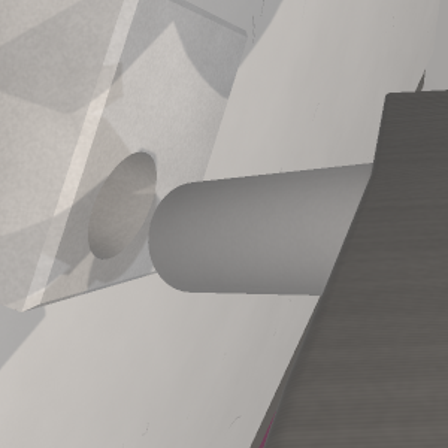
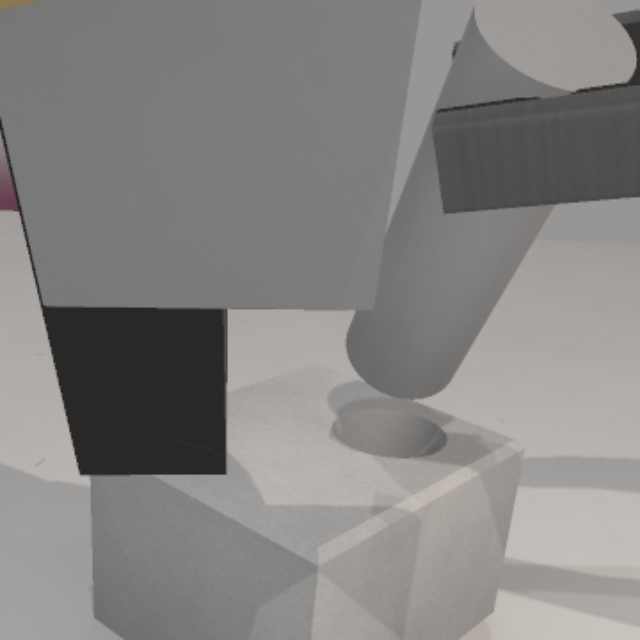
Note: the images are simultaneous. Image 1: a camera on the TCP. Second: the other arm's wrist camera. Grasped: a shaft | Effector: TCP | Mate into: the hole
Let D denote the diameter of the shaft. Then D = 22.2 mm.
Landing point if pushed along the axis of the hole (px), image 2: [391, 429]
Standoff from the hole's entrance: 17 mm
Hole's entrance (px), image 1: [124, 205]
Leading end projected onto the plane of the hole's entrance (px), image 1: [123, 212]
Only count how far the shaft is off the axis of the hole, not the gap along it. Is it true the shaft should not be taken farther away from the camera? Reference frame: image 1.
Yes
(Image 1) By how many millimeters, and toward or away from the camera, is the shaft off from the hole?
1 mm away from the camera.
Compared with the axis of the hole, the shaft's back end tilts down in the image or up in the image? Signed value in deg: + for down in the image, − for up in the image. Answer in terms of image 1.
-13
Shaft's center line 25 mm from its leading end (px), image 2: [442, 266]
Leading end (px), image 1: [196, 236]
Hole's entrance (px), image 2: [389, 432]
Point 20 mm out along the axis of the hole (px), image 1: [212, 233]
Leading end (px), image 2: [401, 351]
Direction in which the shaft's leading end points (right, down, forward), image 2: [-0.22, 0.51, 0.83]
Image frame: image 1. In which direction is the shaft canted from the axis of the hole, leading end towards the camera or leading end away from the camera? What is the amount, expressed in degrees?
33° away
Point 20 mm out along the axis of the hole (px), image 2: [401, 337]
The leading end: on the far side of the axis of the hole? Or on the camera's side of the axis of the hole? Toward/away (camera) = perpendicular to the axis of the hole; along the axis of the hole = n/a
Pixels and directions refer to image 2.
Far side
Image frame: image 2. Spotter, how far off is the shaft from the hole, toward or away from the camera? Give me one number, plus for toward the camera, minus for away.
-2 mm
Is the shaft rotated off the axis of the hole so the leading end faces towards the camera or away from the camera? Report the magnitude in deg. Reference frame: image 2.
33° away
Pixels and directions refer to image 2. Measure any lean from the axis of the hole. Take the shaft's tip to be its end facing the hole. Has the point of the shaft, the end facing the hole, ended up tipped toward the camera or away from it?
Away from it
